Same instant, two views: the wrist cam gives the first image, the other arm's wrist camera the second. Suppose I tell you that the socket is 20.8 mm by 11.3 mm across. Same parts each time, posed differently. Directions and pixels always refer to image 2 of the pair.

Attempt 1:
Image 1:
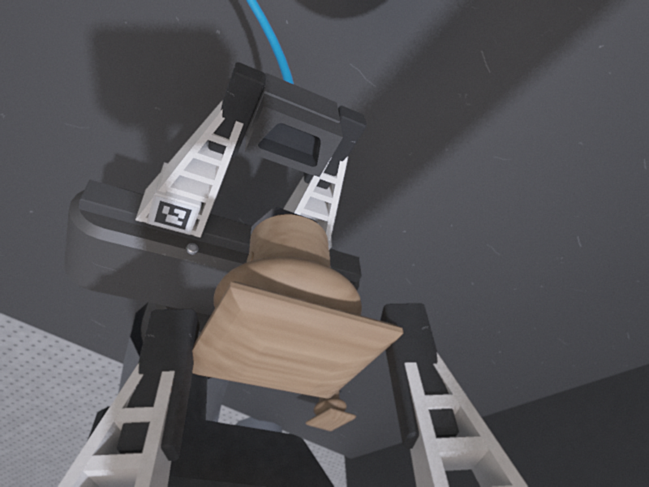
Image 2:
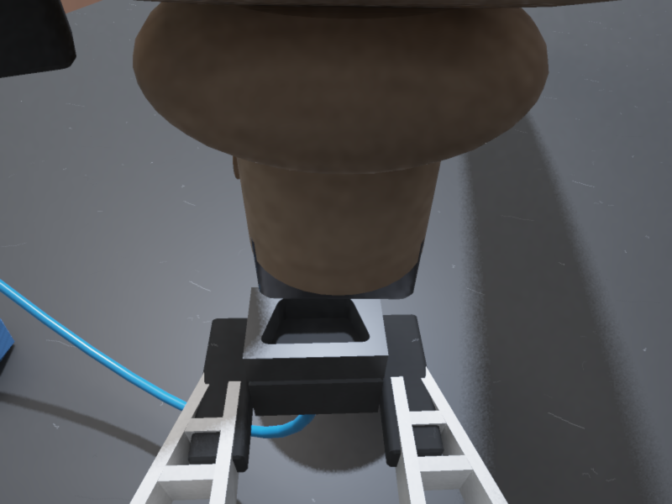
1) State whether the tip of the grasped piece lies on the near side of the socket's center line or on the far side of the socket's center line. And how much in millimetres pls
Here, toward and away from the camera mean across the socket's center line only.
Near side, 11 mm

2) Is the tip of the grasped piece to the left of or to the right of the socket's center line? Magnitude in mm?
Right, 3 mm

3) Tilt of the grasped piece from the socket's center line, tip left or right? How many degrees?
0 degrees

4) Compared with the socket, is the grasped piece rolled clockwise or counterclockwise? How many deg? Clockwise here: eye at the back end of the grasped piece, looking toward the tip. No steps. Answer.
Clockwise, 2 degrees
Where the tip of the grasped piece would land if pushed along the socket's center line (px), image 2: (333, 368)
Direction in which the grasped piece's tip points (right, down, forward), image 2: [-0.01, 0.72, 0.70]

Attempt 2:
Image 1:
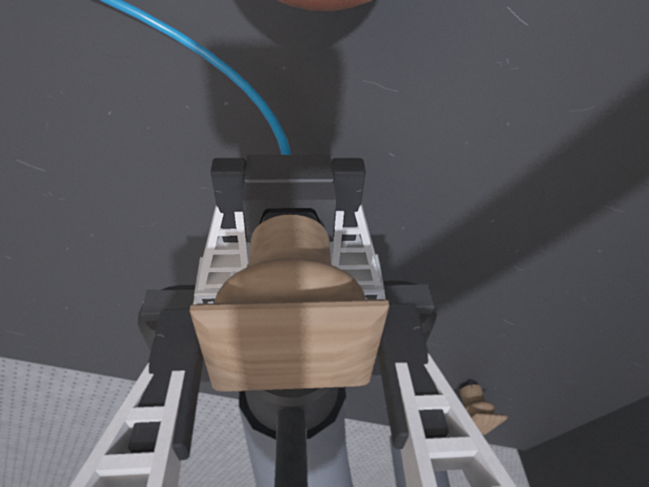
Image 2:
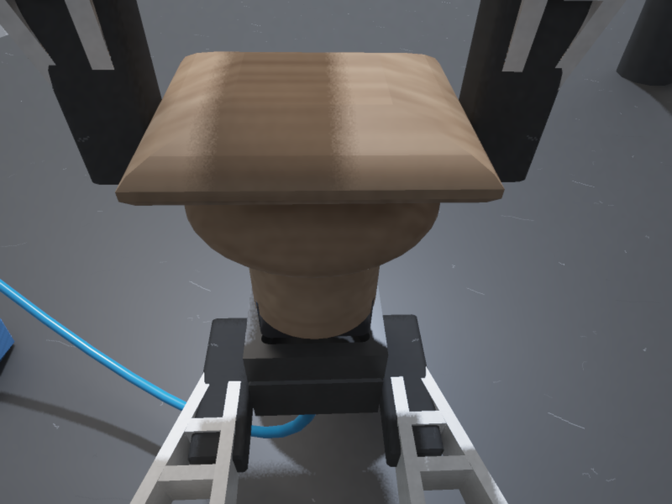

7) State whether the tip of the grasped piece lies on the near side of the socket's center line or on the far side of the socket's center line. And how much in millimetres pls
0 mm

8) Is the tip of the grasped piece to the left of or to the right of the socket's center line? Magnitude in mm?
0 mm

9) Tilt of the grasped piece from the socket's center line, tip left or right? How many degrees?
0 degrees

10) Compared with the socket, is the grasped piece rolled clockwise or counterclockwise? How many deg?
0 degrees
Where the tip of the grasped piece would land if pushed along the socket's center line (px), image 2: (315, 319)
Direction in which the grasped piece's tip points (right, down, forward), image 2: [-0.02, 0.72, 0.70]

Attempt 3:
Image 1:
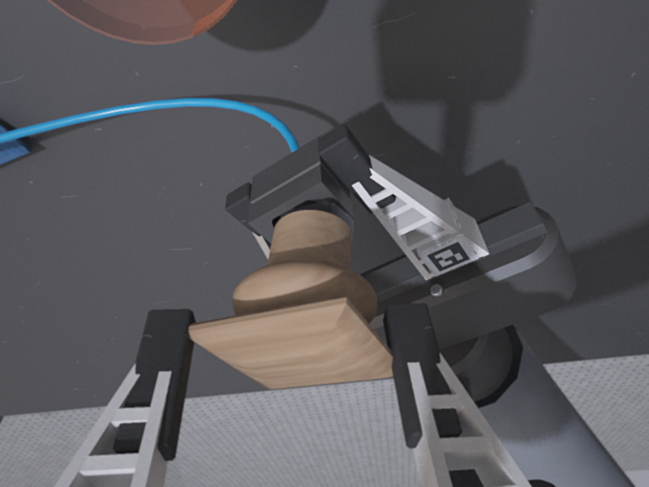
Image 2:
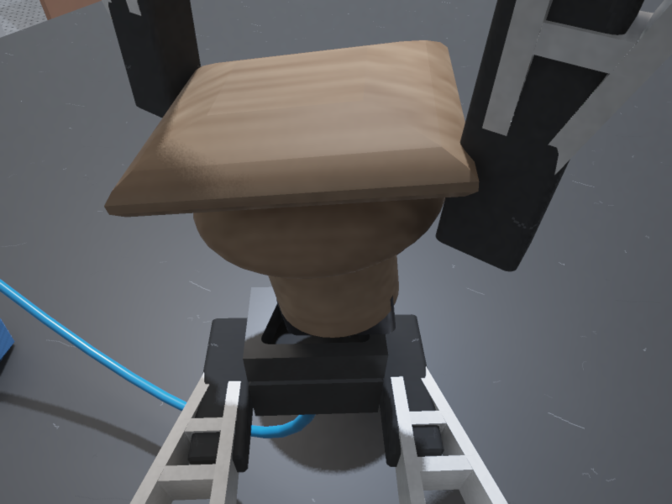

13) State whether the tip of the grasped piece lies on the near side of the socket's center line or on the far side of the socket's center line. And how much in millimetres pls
0 mm

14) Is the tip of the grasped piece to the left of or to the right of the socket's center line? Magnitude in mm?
Right, 5 mm

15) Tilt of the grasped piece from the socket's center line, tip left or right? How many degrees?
Right, 10 degrees

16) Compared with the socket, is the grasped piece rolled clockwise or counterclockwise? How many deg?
Clockwise, 7 degrees
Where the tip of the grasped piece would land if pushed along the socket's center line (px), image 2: (342, 318)
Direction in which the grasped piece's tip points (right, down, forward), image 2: [0.14, 0.70, 0.70]

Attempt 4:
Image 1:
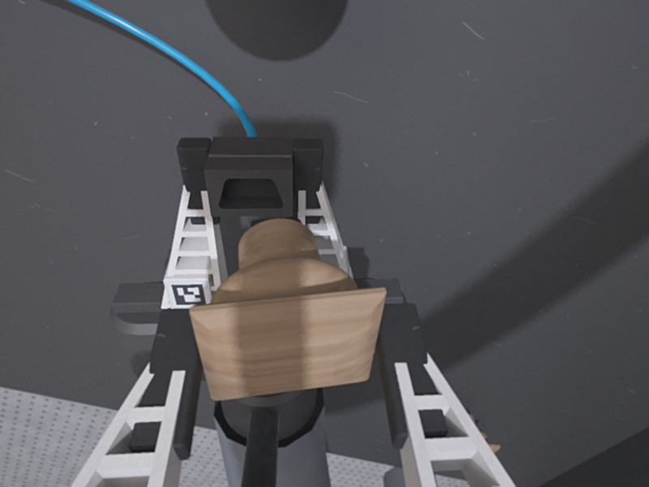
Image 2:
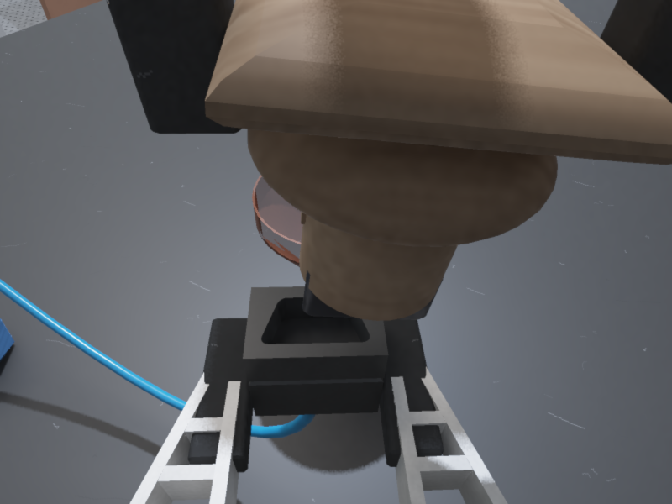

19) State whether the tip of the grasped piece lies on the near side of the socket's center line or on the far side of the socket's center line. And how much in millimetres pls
Near side, 4 mm

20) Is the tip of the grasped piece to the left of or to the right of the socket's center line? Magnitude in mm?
Right, 8 mm

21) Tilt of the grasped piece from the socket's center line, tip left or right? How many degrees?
Left, 6 degrees

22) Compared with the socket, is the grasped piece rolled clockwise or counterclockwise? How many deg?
0 degrees
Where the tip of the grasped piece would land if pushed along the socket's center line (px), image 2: (357, 338)
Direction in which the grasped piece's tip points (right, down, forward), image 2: [-0.13, 0.68, 0.72]

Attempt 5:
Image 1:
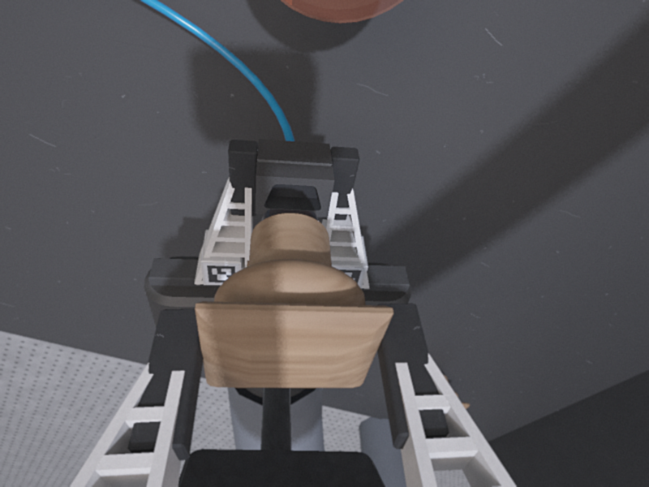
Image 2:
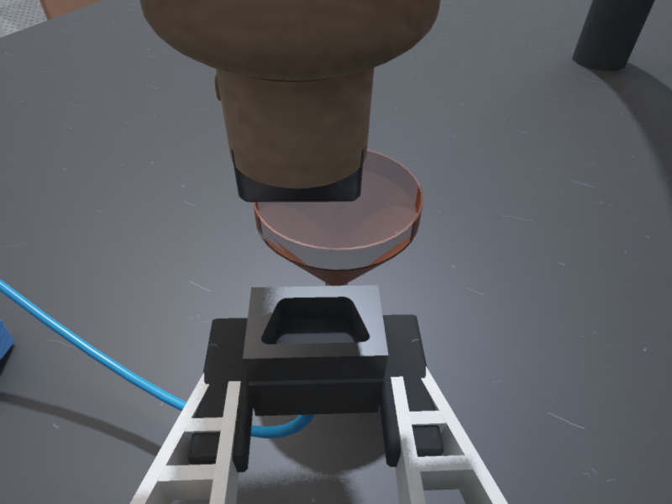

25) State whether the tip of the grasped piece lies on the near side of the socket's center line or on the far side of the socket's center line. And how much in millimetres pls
Far side, 11 mm

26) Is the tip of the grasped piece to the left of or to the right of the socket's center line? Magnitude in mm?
Left, 2 mm

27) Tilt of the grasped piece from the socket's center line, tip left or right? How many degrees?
0 degrees

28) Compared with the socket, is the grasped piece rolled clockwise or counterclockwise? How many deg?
0 degrees
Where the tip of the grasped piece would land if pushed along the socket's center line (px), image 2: (304, 278)
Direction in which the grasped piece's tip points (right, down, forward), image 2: [-0.02, 0.69, 0.72]
